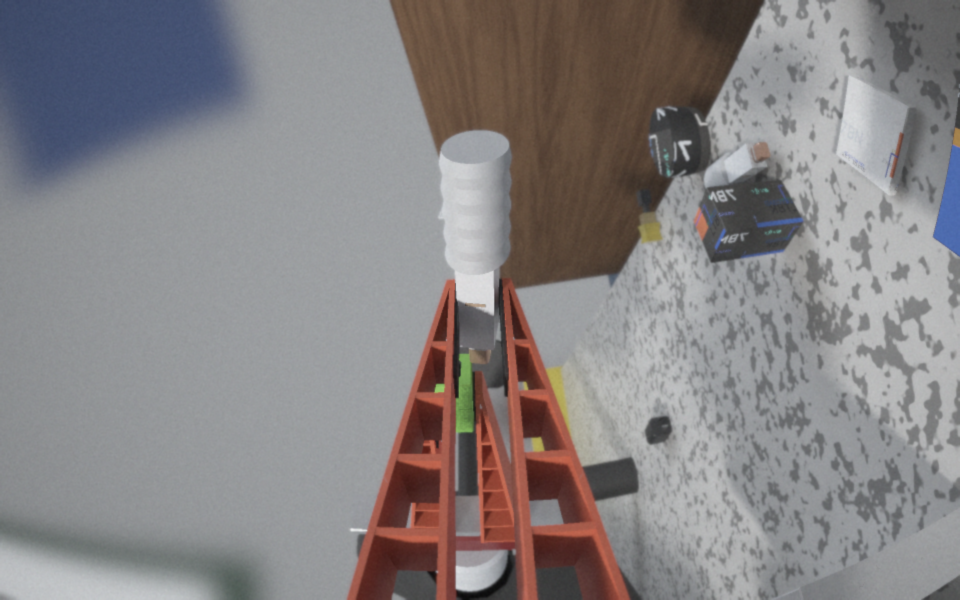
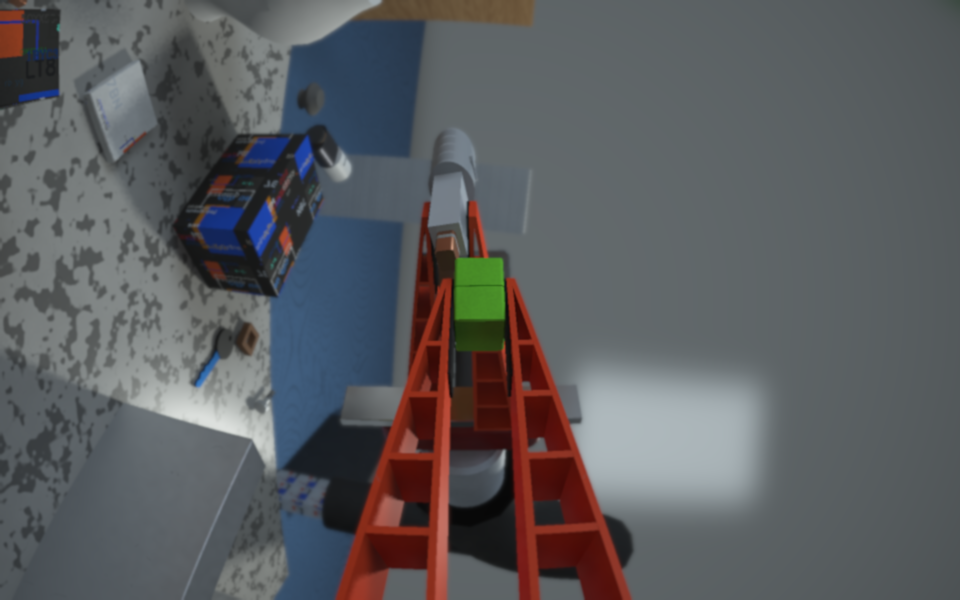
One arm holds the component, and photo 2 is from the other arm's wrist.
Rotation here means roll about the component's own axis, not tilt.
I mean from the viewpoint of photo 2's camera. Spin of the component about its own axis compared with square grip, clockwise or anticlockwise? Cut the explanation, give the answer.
anticlockwise
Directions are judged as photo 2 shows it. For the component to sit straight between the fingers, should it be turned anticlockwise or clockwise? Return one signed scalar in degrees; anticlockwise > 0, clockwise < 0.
-9
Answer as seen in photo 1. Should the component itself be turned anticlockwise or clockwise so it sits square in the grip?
anticlockwise
